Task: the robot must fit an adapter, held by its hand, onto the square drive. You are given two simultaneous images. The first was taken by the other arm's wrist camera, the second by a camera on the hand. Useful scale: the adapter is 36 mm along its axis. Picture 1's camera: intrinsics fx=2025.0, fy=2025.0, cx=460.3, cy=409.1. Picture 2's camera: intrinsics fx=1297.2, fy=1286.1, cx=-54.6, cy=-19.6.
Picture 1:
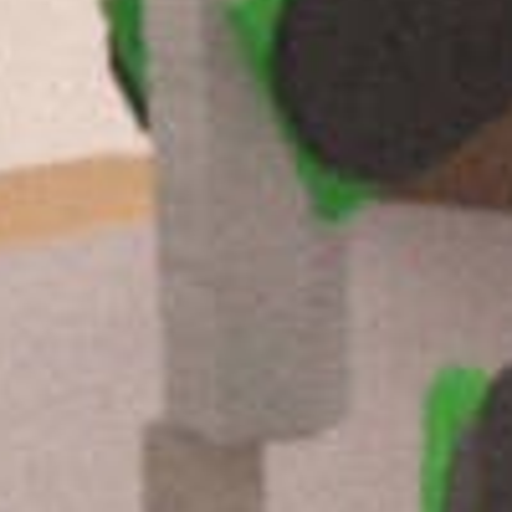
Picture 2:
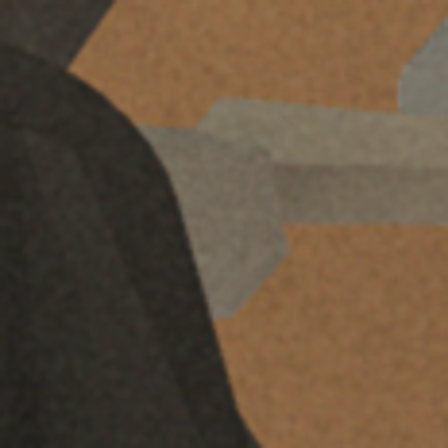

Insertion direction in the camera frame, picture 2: [0.79, 0.12, 0.60]
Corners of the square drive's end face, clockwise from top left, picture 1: [136, 424], [211, 407], [265, 424], [189, 442]
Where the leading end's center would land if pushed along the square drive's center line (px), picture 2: [217, 221]
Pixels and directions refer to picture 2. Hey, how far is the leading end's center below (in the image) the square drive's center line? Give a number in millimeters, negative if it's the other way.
4.1
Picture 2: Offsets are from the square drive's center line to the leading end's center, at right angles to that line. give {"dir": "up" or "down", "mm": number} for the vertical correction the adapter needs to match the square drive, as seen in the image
{"dir": "up", "mm": 4.1}
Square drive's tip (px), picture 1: [200, 424]
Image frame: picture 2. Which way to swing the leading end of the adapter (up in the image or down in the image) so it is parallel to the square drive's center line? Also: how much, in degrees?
0°
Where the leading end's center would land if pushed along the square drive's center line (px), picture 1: [259, 425]
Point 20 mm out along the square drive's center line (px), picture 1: [186, 134]
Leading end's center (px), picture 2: [216, 221]
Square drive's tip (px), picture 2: [221, 159]
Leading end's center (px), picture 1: [259, 423]
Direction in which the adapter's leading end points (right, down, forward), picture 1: [0.01, 0.97, 0.26]
